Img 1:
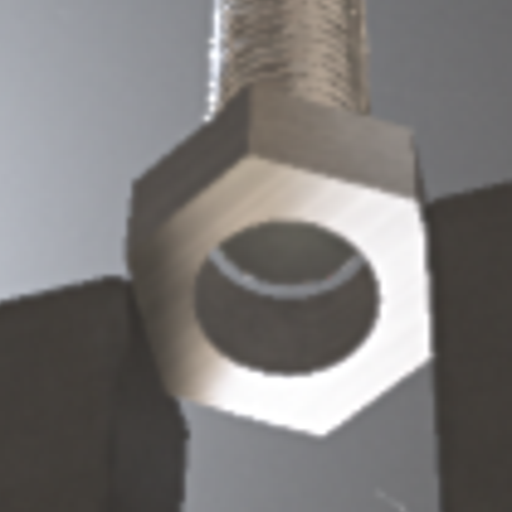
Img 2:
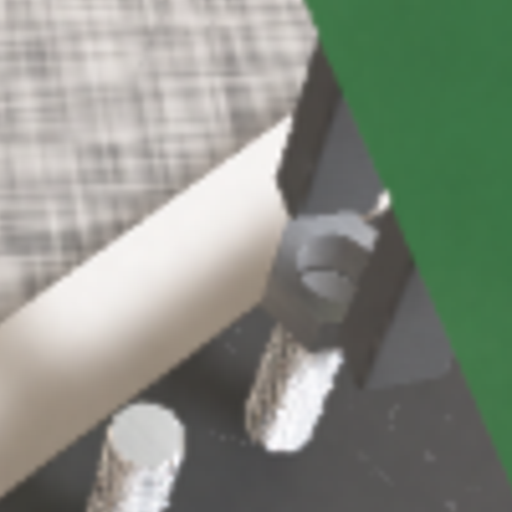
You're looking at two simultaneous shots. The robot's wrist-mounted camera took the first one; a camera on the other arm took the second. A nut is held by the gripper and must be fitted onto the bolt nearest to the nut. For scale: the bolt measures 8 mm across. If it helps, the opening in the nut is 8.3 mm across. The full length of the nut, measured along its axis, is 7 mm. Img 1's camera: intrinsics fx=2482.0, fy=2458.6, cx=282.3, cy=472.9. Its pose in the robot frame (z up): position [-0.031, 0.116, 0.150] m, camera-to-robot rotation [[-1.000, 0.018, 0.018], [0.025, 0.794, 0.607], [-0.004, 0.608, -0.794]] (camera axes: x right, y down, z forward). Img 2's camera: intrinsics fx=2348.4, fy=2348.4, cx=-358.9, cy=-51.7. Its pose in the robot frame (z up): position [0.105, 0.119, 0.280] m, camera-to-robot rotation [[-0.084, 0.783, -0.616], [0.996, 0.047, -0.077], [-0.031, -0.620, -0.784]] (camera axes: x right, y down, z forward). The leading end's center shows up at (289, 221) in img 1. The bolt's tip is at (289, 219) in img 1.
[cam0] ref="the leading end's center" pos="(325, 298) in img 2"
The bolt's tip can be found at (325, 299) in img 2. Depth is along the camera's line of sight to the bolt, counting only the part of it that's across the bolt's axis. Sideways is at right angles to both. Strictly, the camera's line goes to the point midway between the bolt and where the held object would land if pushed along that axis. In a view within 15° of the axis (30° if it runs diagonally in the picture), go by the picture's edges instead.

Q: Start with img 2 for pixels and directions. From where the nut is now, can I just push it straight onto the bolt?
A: Yes. It's lined up and straight, so push it straight on.
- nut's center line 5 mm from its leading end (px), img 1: (287, 278)
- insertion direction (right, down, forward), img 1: [0.00, -0.61, 0.79]
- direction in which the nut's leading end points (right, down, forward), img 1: [0.01, -0.59, 0.80]
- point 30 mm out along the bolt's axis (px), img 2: (385, 147)
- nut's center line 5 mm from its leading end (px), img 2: (334, 275)
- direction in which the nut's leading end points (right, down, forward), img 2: [0.05, 0.61, 0.79]
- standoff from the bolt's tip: 0 mm
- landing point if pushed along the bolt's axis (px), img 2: (325, 299)
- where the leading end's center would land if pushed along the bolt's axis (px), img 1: (289, 218)
